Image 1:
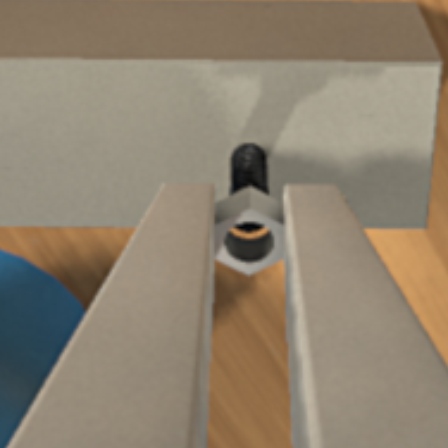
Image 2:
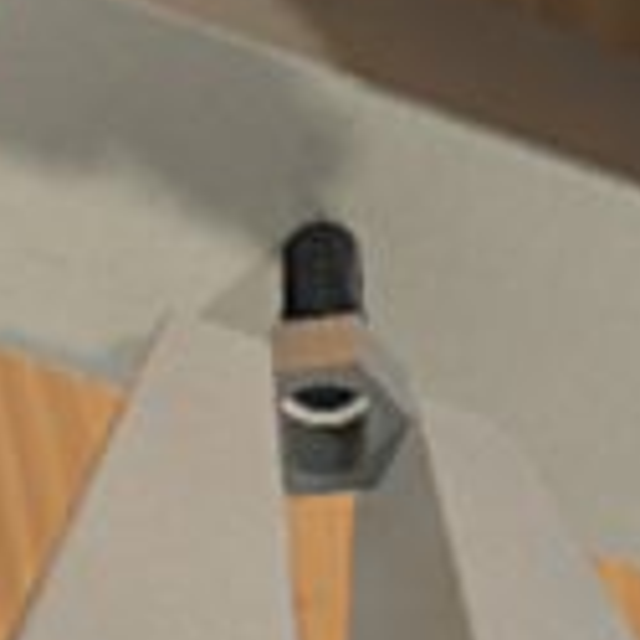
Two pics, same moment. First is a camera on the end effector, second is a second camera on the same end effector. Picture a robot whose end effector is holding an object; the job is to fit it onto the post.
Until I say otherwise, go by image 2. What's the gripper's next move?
It's lined up and straight, so push it straight on.
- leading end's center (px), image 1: [249, 218]
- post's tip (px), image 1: [249, 217]
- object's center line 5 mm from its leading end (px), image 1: [249, 241]
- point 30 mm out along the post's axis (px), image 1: [250, 395]
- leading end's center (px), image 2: [324, 379]
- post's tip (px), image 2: [323, 378]
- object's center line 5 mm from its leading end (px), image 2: [324, 429]
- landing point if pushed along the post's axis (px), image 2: [323, 378]
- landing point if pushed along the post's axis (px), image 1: [249, 217]
